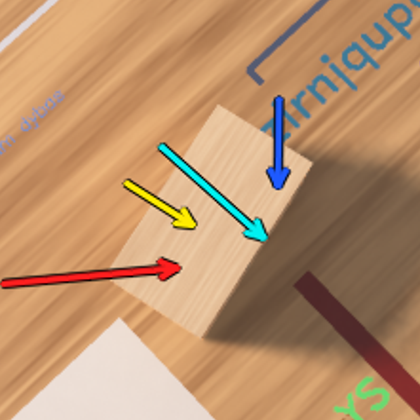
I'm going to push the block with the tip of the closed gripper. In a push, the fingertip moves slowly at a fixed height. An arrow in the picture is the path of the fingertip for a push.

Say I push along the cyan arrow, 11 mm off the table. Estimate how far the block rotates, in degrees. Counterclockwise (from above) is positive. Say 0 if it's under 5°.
-60
